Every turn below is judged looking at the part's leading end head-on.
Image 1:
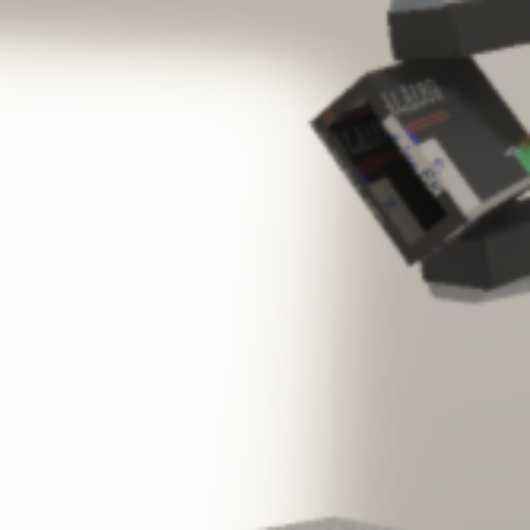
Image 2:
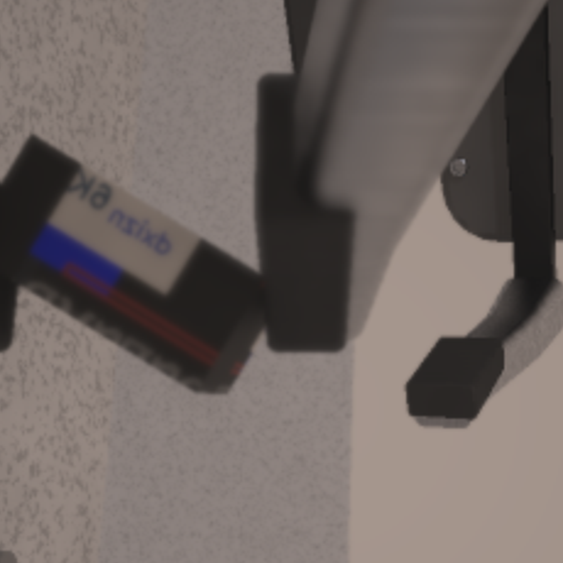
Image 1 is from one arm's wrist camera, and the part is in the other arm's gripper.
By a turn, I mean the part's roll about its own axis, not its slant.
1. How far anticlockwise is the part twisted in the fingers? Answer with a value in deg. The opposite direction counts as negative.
32
